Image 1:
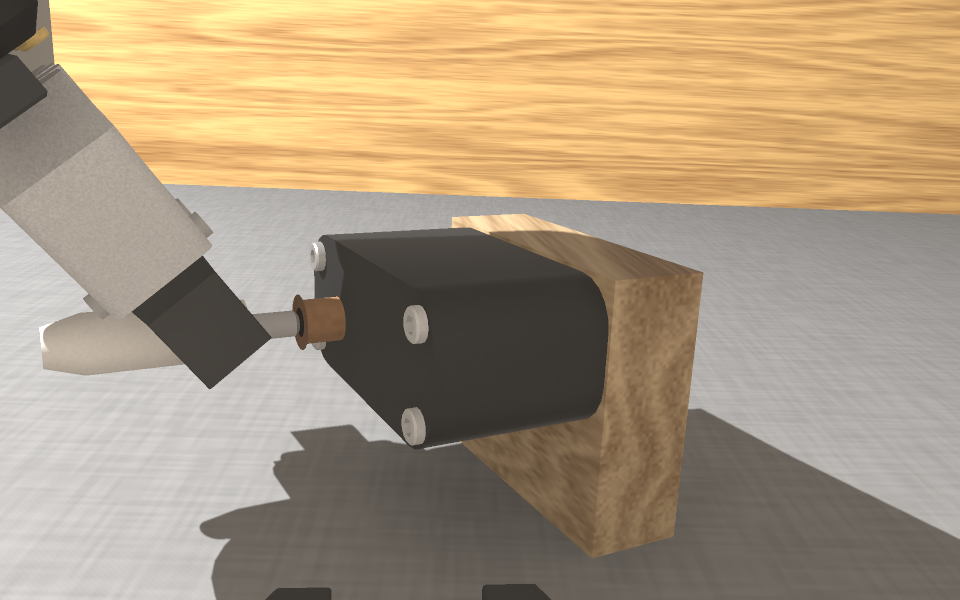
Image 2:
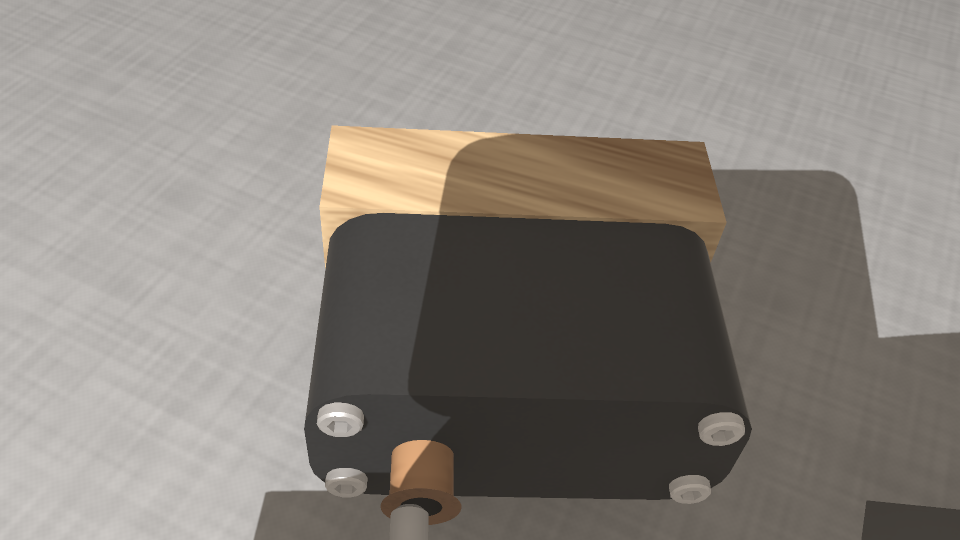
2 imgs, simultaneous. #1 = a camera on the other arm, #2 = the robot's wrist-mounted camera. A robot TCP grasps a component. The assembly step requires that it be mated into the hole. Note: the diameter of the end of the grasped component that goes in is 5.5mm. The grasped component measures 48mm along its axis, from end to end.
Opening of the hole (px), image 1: (300,322)
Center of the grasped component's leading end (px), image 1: (297,323)
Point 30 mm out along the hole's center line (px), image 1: (148,337)
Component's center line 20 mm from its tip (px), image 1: (199,332)
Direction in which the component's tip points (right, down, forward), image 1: [0.89, -0.08, 0.46]
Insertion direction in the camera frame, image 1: [0.89, -0.09, 0.46]
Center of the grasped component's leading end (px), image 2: (409,509)
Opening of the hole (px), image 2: (421,507)
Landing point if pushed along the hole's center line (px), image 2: (410,508)
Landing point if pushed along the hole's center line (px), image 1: (298,322)
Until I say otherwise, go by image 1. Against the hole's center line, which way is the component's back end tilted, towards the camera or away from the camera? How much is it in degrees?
0.1° away
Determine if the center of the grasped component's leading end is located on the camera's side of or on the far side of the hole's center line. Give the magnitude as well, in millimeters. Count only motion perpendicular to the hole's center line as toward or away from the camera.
1.7 mm to the far side
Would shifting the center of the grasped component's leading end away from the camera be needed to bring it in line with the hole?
No
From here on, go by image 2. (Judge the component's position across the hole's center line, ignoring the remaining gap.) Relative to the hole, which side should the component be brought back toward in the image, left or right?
Right
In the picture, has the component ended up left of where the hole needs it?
Yes
